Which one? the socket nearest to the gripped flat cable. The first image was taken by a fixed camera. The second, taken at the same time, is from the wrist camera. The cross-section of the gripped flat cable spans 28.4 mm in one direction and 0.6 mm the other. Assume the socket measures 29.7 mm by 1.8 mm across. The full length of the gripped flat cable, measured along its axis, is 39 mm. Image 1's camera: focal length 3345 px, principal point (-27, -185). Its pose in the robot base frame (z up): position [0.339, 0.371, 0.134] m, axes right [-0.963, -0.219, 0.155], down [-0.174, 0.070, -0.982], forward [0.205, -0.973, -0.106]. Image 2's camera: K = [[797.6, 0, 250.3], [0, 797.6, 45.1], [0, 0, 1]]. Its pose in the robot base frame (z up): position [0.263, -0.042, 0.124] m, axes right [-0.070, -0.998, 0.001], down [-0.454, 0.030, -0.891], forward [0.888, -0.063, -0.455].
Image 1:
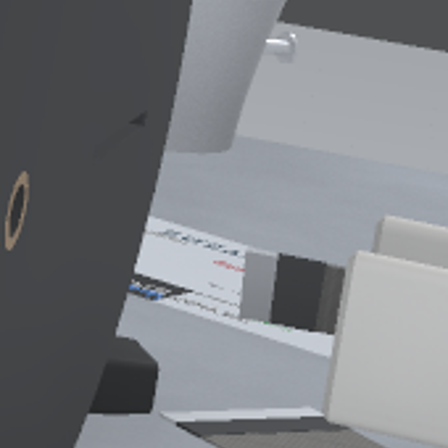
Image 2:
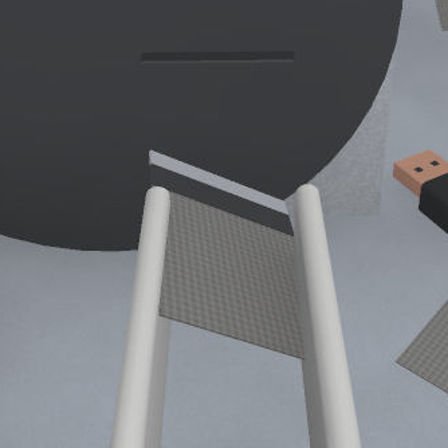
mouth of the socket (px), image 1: (120, 136)
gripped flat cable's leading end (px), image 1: (242, 283)
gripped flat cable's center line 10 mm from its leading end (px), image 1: (320, 298)
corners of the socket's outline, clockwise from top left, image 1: (95, 148), (146, 112), (143, 126), (92, 162)
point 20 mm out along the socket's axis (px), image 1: (273, 168)
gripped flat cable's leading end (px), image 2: (219, 177)
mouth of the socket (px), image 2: (216, 57)
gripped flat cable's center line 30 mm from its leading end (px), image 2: (241, 297)
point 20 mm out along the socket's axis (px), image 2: (215, 111)
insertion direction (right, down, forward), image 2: [-0.03, -0.45, 0.89]
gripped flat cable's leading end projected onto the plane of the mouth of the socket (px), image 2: (219, 123)
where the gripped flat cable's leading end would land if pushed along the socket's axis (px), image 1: (101, 252)
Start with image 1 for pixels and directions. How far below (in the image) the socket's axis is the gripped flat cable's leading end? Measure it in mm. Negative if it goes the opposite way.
14.8
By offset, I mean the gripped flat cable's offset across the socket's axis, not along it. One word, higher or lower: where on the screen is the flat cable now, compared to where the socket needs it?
lower
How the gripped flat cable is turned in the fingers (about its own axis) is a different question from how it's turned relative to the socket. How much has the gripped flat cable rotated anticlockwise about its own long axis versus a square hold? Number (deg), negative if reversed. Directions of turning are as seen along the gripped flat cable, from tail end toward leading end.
-30.3
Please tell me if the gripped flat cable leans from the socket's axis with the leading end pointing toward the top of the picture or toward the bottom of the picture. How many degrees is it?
down, 0.9°
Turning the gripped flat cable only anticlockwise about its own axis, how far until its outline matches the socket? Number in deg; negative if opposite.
30.3
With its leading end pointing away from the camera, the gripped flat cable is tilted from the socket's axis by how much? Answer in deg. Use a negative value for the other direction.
-6.8
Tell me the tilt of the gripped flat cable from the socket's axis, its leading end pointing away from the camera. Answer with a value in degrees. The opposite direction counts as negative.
-6.8
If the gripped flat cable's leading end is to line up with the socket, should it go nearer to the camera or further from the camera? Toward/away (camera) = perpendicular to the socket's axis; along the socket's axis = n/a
nearer
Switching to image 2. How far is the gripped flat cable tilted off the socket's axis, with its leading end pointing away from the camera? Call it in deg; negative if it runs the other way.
-0.4
